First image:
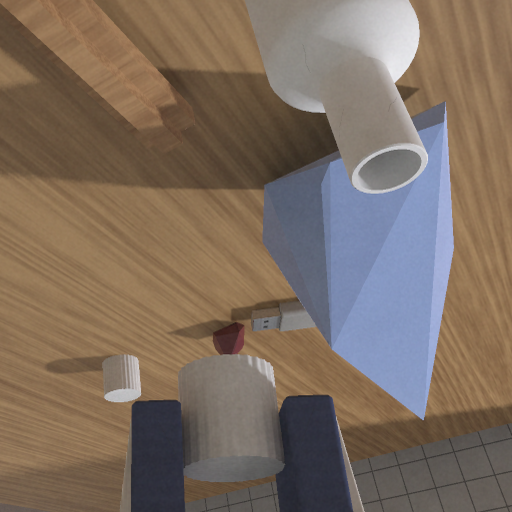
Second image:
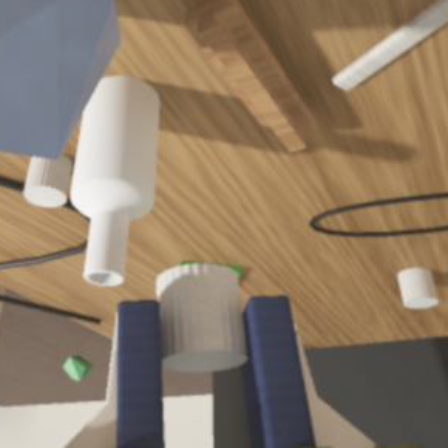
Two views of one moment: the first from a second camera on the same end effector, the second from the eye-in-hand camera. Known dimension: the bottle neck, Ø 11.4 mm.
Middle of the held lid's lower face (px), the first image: [225, 373]
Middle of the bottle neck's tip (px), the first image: [389, 170]
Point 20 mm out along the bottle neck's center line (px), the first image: [437, 289]
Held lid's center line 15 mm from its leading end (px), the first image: [232, 459]
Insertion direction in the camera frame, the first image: [-0.11, -0.80, 0.58]
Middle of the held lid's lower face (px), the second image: [197, 279]
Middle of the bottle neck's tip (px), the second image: [103, 278]
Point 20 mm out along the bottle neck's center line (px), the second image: [96, 351]
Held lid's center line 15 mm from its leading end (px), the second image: [203, 353]
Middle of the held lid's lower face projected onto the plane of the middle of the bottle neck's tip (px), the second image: [197, 221]
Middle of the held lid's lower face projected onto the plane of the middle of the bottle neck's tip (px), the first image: [214, 306]

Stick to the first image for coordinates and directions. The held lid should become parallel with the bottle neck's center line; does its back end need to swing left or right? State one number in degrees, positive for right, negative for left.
4

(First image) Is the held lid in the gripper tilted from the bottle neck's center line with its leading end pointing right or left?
Right

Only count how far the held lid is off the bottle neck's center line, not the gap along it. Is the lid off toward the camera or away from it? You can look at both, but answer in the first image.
away

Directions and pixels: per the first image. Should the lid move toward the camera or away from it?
toward
